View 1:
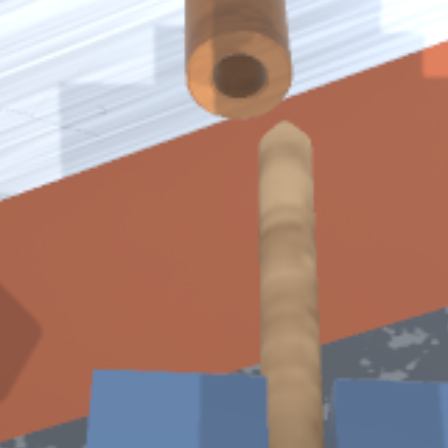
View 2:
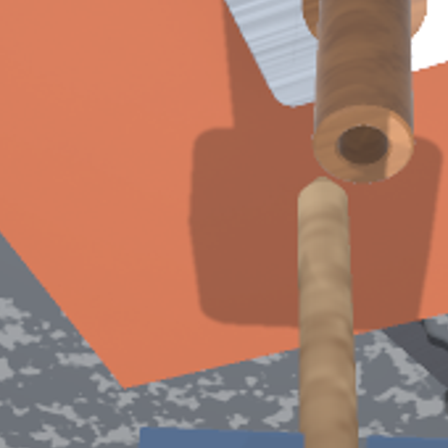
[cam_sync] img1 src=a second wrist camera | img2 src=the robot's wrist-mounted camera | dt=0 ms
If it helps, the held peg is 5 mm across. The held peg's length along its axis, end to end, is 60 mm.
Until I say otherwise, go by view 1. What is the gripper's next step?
Swing the held peg's tail end 3° right and 2° toward the camera, pivoting on its leading end. Shift the held peg 4.1 mm left and 1.3 mm toward the camera. Then guide it straight in.
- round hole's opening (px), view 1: (239, 78)
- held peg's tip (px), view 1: (284, 126)
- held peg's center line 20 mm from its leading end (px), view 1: (288, 277)
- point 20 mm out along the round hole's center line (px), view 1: (247, 213)
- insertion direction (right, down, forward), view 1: [-0.02, -0.73, 0.68]
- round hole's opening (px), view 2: (363, 147)
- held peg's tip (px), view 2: (322, 181)
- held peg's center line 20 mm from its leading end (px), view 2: (326, 324)
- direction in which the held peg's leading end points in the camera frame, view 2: [0.02, -0.76, 0.65]
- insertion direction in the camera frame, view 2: [0.06, -0.78, 0.62]
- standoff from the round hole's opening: 6.5 mm
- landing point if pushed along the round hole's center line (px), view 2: (323, 139)
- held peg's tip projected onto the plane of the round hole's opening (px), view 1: (280, 85)

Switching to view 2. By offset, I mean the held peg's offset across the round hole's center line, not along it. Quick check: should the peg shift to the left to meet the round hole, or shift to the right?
It should shift to the right.

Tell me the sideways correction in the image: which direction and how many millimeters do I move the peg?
Right, 4.1 mm
